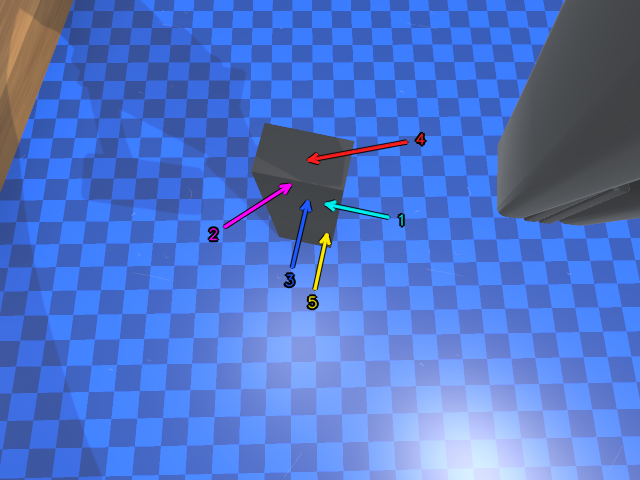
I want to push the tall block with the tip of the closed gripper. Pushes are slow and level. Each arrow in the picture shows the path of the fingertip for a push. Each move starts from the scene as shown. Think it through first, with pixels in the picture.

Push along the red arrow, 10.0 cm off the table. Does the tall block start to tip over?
Center of mass: (306, 202)
Path: (406, 142) to (309, 160)
The push is 10.0 cm up, and the edge of the base is 1.9 cm past the center of mass.
Tipping takes table friction over about 0.2, and most tables have more.
Answer: Yes.

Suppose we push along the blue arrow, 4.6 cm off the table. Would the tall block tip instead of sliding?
Center of mass: (306, 202)
Path: (292, 267) to (307, 201)
The push is 4.6 cm up, and the edge of the base is 1.0 cm past the center of mass.
Tipping takes table friction over about 0.2, and most tables have more.
Answer: Yes
